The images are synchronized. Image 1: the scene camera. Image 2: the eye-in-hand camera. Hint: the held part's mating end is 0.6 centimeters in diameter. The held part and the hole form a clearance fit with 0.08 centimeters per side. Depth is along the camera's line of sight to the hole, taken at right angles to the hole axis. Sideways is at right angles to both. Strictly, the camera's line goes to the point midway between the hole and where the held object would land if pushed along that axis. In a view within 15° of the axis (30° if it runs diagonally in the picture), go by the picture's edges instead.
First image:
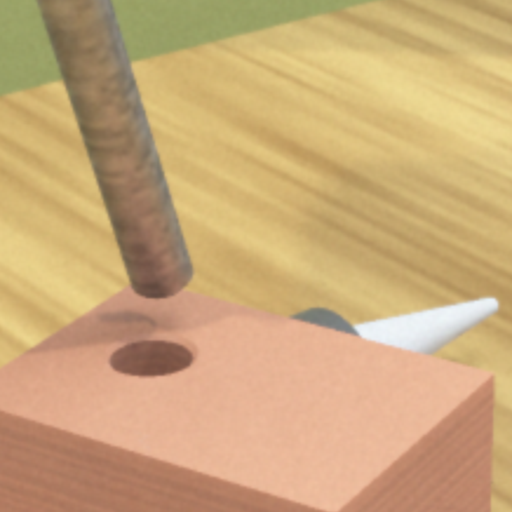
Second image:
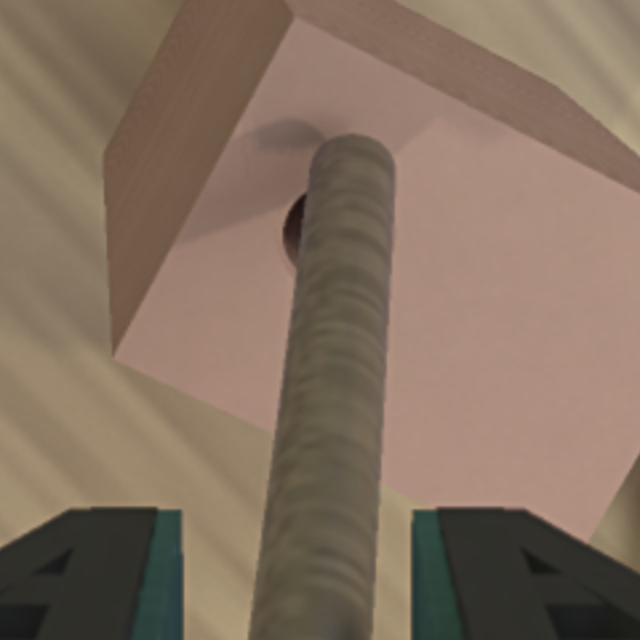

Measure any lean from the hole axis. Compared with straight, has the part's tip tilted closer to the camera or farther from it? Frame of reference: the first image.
Farther from the camera.
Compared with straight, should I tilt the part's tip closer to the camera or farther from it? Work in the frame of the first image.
Closer to the camera.
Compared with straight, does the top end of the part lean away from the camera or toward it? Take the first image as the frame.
toward
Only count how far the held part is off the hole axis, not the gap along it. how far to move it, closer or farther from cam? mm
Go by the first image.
closer, 6.0 mm
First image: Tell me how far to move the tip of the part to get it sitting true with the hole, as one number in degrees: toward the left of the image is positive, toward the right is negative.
12°
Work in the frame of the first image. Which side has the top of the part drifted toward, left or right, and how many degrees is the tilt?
Left, 12°
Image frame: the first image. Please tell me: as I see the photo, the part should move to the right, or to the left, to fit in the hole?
To the left
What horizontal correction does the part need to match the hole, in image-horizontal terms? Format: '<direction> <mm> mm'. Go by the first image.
left 1.4 mm
